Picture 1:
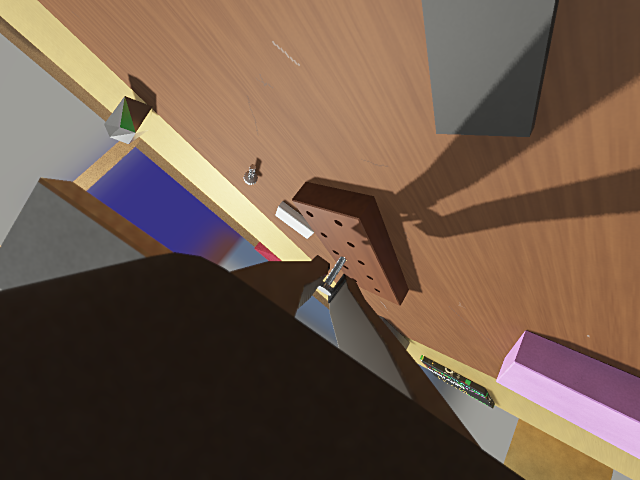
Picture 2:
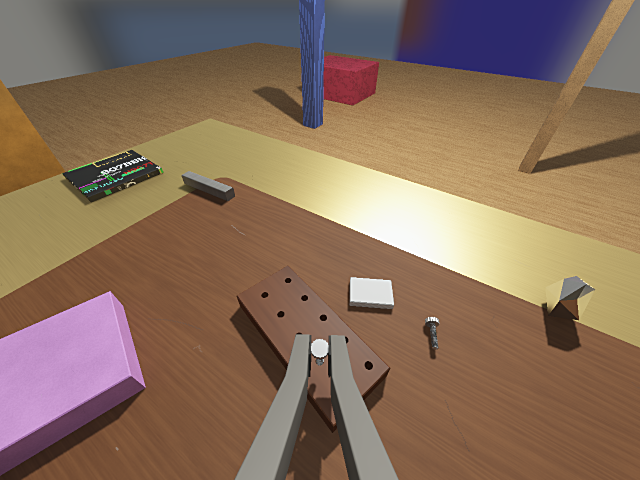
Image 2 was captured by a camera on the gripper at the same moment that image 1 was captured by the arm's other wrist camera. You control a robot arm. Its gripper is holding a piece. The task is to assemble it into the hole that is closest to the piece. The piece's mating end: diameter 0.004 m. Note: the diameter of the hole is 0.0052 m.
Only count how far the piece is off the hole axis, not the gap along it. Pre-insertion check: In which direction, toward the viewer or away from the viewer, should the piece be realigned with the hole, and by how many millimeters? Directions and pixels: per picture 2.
Away from the viewer, 5.2 mm
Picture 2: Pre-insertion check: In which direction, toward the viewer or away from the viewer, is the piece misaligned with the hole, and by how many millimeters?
Toward the viewer, 5.2 mm
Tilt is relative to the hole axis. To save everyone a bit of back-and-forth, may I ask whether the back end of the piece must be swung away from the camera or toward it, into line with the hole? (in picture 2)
Away
